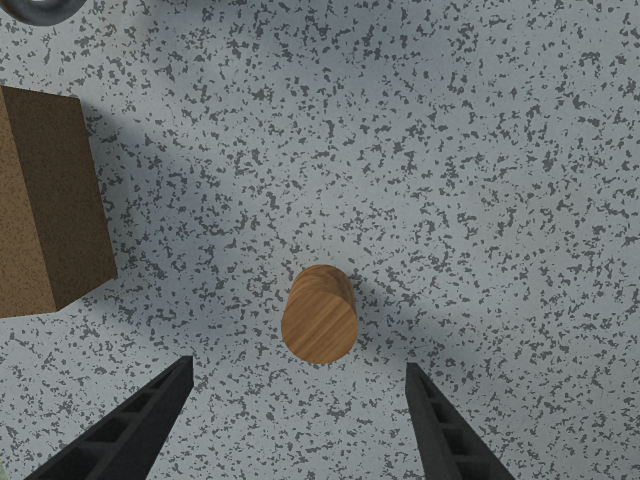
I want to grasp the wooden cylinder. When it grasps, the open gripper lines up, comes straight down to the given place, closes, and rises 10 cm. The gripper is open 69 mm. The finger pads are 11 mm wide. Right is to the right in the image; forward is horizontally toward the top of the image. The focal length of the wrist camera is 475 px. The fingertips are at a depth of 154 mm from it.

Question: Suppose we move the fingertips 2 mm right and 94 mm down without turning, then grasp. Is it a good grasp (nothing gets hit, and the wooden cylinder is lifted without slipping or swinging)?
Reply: Yes.

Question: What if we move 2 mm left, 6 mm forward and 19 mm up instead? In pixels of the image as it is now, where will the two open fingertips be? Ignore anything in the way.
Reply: (167, 382) and (410, 390)

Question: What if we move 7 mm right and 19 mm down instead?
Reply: (227, 346) and (417, 352)
